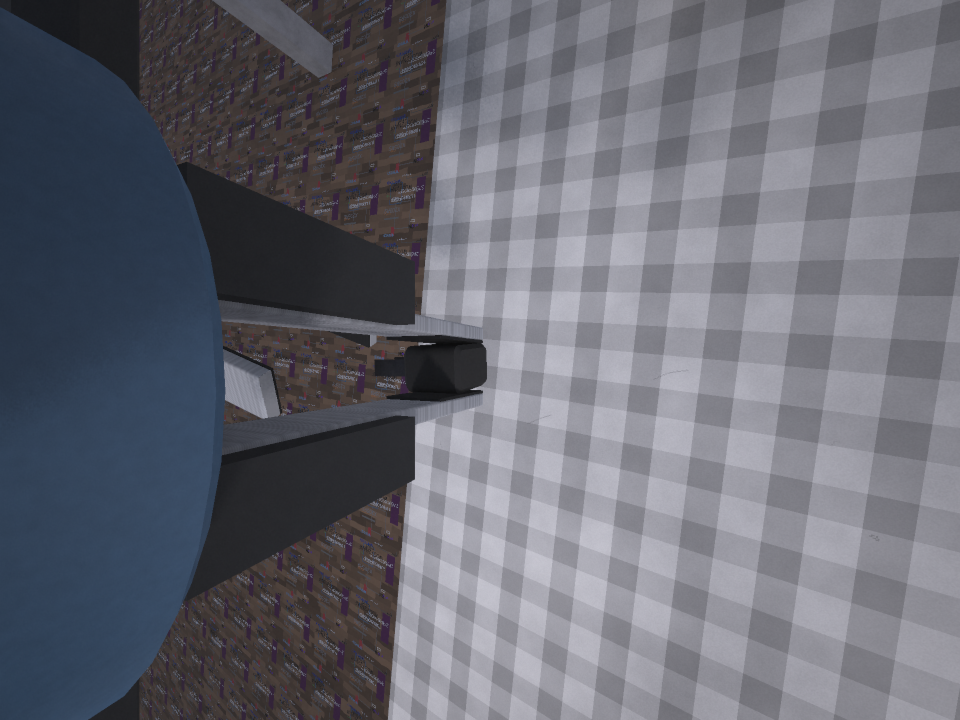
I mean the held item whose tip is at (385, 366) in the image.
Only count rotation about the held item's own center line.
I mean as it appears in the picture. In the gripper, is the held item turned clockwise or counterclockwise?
counterclockwise
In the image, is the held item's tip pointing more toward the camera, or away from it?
away
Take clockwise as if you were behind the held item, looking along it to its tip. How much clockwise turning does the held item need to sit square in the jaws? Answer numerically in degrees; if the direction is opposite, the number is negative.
5
